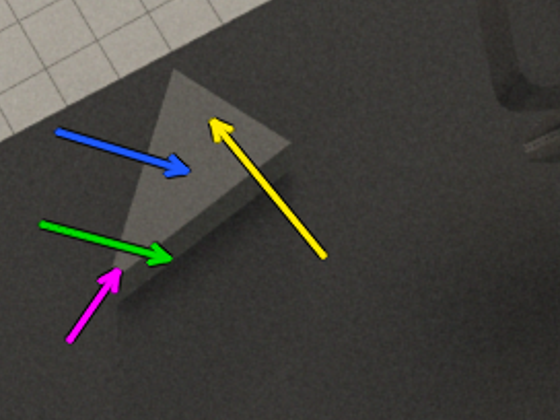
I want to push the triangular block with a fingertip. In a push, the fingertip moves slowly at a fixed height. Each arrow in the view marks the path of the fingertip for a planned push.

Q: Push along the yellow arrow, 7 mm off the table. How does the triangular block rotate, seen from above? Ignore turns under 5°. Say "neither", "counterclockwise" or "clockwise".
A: counterclockwise
